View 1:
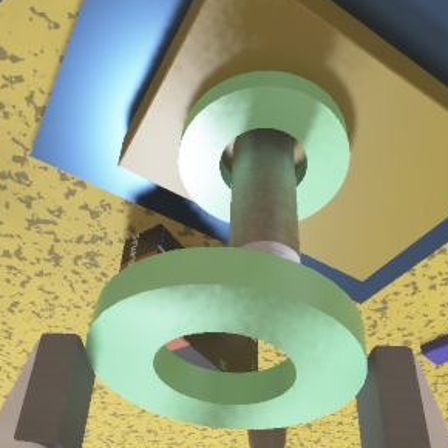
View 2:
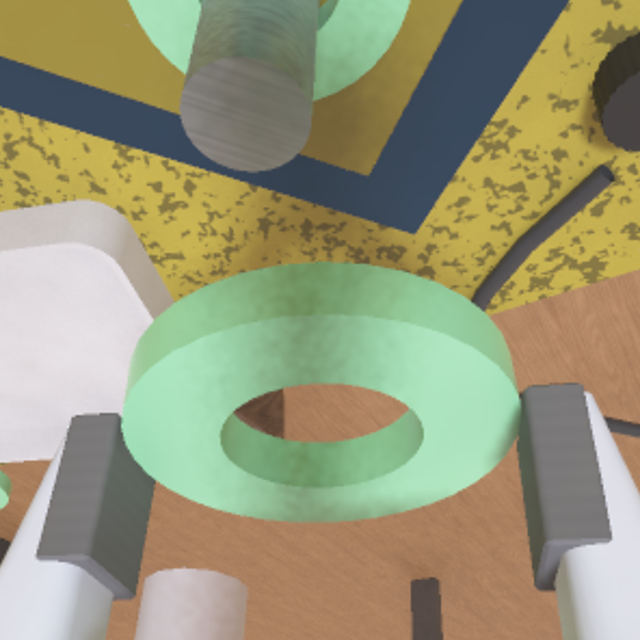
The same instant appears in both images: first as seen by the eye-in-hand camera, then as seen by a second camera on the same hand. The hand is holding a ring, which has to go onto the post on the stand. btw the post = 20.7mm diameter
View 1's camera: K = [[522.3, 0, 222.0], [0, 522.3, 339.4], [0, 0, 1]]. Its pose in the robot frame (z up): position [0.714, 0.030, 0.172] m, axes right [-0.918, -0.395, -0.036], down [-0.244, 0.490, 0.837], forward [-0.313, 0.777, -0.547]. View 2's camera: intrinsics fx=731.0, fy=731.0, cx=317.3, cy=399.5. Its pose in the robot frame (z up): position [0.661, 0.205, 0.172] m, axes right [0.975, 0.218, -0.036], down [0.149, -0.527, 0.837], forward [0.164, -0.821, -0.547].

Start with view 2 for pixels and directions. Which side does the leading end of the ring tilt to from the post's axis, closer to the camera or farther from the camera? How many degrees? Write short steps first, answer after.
If it were straight, the ring would be seen about 56° from end-on
It's seen about 56° from end-on
Its tail end leans 56 - 56 = 0°
Answer: 0°

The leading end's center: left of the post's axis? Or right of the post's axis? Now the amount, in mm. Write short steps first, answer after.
Leading end at [320, 393], post at [245, 118]
Gap along the axis ≈ 38.9 mm
Pushed straight on, it lands at [328, 212]
Its miss has a component of 89.5 px right
Scale that way ≈ 5.96 px/mm
Offset = 89.5 / 5.96 = 15.0 mm
Answer: right, 15.0 mm

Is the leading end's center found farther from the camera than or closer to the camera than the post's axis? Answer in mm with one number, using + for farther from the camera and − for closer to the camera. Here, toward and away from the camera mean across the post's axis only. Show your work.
View 2: leading end at [320, 393], post at [245, 118]
View 1: leading end at [227, 338], post at [264, 266]
Let g be the gap along the axis, d the offset away from view 2's camera, and s the offset to the right in view 2
s ≈ 15.0 mm
In view 2 it looks 36.0 mm out along the axis: 0.59 g + 0.8 d - 0.08 s = 36.0
In view 1 it looks 14.9 mm out along the axis: 0.75 g - 0.62 d - 0.23 s = 14.9
Solving: g = 39.1 mm, d = 17.7 mm
Answer: 17.7
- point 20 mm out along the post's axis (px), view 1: [264, 323]
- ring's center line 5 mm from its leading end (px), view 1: [225, 358]
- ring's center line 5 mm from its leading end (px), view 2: [321, 421]
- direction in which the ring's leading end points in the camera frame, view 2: [-0.02, -0.83, 0.55]
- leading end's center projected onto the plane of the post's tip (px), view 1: [232, 209]

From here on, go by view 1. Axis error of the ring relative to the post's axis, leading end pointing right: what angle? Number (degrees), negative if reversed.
3

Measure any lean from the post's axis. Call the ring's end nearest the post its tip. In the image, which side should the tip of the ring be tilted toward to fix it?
Left

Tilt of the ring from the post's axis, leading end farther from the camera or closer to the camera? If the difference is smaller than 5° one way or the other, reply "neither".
neither
